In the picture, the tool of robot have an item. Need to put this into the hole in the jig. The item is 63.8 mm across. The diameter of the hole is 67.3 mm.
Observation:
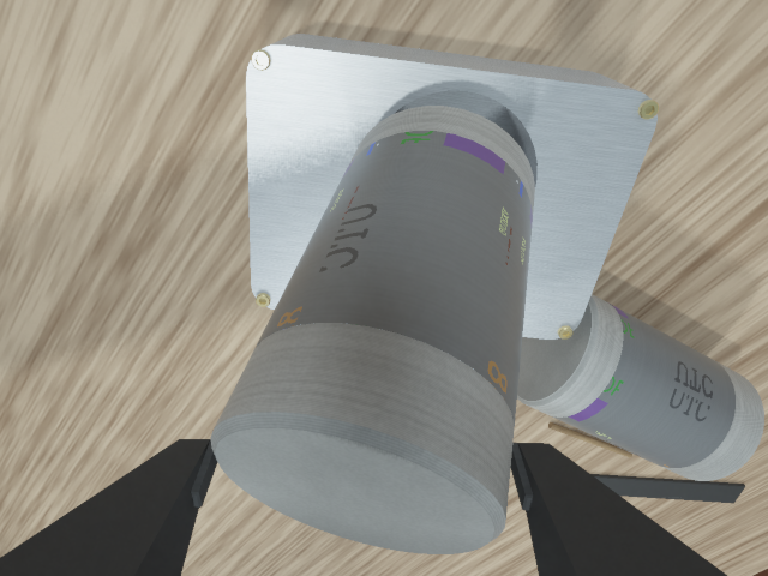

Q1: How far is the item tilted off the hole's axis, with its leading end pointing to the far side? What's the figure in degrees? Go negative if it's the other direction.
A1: -13
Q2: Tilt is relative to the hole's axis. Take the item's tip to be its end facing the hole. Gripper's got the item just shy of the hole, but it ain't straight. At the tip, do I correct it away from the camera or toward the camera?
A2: Away
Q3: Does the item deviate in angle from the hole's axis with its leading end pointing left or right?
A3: right
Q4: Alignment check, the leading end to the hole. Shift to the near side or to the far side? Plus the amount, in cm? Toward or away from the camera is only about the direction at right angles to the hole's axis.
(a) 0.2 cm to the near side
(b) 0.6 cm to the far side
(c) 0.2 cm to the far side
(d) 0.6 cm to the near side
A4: b
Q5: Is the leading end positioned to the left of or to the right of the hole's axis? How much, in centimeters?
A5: 0.4 cm left
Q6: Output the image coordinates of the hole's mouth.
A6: [449, 182]
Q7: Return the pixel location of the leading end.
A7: [440, 188]
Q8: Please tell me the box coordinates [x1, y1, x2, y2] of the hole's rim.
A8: [362, 90, 536, 259]
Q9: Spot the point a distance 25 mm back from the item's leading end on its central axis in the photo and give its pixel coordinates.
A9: [426, 235]
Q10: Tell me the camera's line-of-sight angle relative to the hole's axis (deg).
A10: 20
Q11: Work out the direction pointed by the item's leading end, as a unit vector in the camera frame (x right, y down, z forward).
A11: [0.25, -0.72, 0.64]
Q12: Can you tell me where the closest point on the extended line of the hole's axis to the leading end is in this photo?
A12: [453, 200]
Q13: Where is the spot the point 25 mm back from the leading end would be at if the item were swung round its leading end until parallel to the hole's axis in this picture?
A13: [446, 216]
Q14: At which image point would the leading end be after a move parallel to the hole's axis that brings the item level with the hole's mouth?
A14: [436, 171]
